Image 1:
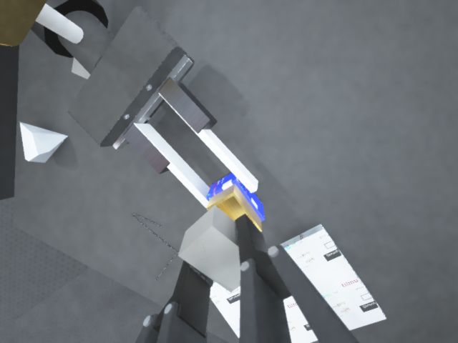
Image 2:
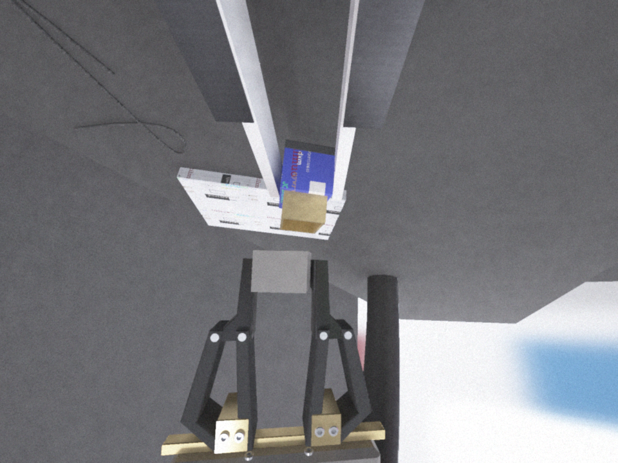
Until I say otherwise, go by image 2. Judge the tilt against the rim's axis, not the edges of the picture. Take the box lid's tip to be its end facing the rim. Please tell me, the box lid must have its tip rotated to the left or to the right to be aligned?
To the right.
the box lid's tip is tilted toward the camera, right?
yes
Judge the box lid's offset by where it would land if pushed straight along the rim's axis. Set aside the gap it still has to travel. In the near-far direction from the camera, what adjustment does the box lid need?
Move it farther from the camera.
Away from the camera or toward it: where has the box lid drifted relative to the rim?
Toward it
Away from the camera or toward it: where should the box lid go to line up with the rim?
Away from it
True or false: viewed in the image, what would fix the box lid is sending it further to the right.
True
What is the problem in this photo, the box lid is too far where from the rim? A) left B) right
A
